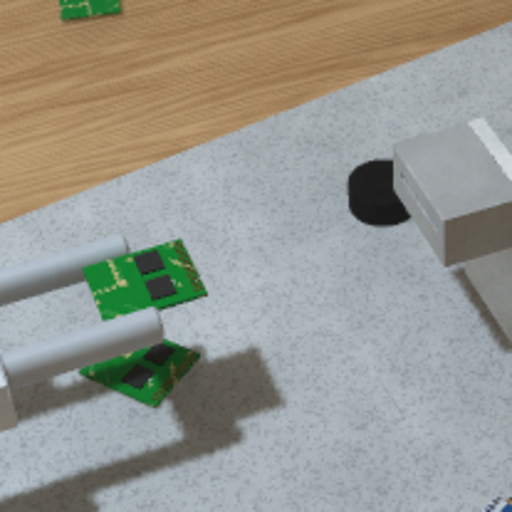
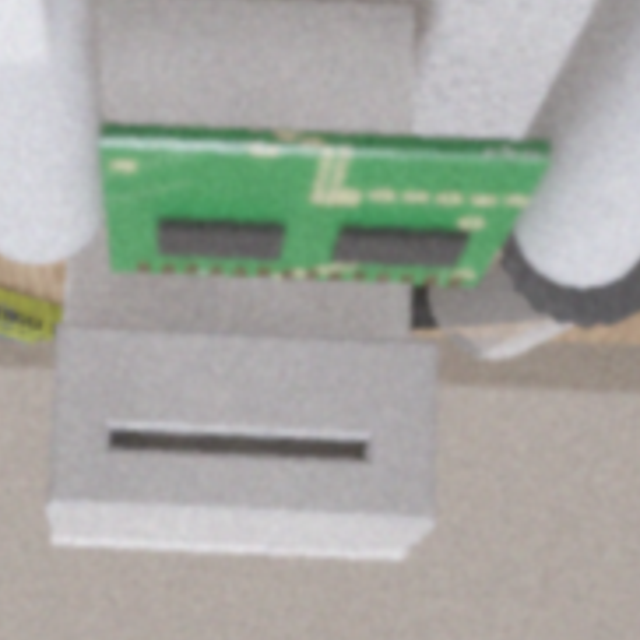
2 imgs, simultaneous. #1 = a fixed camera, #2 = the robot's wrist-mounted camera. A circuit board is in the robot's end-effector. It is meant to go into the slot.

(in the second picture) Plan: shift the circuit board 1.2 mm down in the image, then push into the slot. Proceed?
Yes. It's already straight, so go ahead.
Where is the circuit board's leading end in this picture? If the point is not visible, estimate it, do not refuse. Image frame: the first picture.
(194, 266)
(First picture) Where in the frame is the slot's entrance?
(418, 200)
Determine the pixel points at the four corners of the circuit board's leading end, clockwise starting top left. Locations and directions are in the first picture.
(181, 238), (207, 292), (208, 295), (181, 241)
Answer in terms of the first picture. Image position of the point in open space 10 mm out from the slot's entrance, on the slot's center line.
(393, 207)
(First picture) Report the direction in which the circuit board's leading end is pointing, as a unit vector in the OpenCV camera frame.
[0.92, -0.28, 0.28]
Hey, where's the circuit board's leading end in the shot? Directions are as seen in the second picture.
(292, 270)
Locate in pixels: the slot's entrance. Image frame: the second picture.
(238, 442)
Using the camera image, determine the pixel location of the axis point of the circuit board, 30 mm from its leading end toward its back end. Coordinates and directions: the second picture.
(317, 170)
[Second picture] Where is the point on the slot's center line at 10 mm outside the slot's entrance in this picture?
(242, 430)
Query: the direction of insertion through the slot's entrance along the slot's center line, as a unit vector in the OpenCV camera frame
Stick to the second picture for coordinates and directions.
[-0.01, 0.27, 0.96]
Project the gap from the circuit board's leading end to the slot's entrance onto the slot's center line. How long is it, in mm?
86.8 mm
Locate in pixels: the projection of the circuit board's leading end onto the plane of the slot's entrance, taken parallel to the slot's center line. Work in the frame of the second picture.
(240, 433)
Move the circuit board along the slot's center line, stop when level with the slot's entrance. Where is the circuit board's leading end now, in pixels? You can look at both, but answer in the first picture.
(417, 202)
